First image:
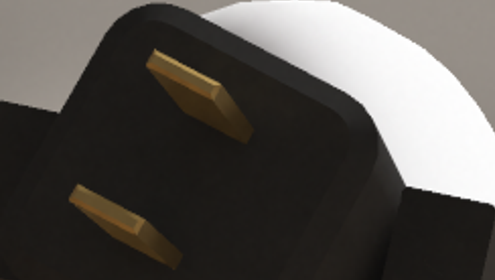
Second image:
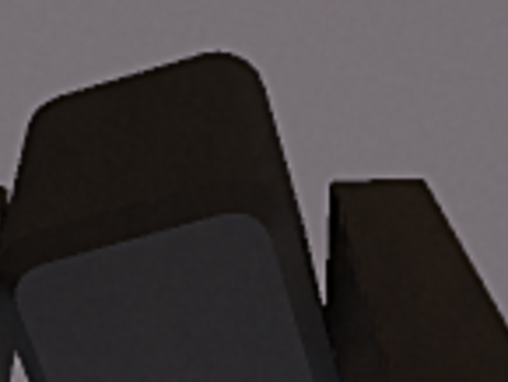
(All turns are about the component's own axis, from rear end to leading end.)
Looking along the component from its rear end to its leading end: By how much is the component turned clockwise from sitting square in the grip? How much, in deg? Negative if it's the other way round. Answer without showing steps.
-16
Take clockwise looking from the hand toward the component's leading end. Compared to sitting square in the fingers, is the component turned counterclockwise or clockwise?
counterclockwise
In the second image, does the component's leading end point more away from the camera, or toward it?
away
